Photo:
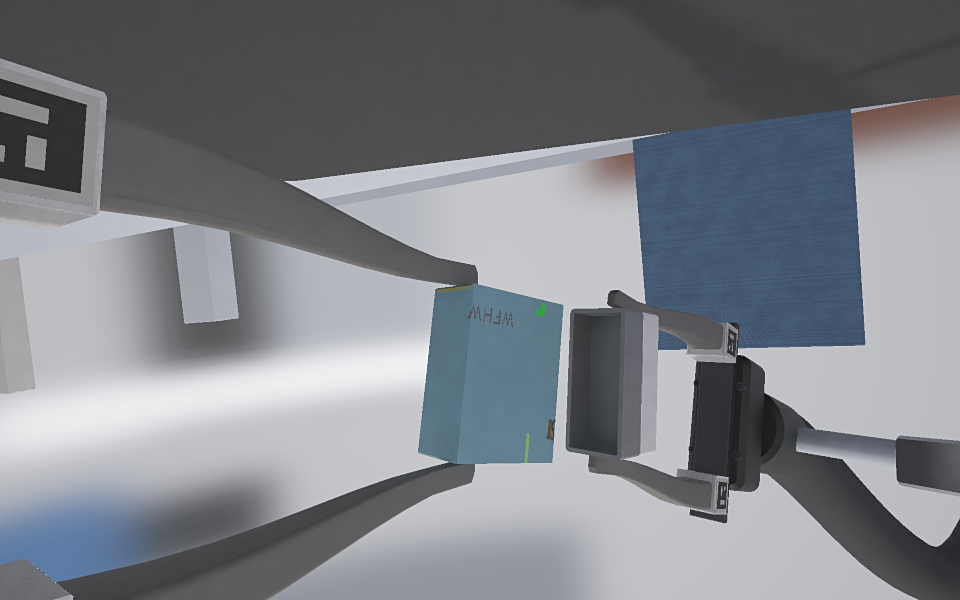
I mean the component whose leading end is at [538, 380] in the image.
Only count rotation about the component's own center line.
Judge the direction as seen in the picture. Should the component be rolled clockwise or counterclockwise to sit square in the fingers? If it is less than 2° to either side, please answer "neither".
neither
